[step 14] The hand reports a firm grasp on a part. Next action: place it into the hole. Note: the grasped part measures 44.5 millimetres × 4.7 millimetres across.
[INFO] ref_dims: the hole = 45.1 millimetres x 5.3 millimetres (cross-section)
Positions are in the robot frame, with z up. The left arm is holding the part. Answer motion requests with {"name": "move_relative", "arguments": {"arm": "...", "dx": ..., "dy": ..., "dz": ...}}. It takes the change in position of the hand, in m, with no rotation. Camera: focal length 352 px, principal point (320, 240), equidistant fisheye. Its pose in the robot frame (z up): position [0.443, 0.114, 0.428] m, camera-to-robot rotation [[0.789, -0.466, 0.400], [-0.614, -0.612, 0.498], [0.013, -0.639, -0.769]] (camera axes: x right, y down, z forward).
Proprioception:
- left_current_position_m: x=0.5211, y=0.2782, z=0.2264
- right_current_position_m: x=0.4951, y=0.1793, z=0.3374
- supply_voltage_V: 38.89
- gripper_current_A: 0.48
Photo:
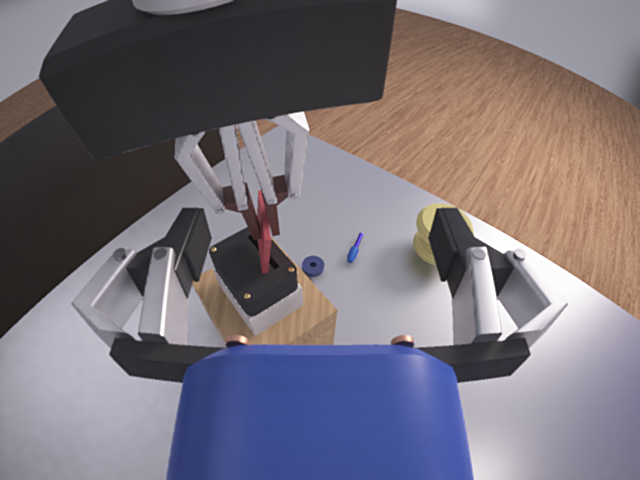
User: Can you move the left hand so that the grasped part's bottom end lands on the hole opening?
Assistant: {"name": "move_relative", "arguments": {"arm": "left", "dx": 0.0012, "dy": 0.0016, "dz": -0.0042}}
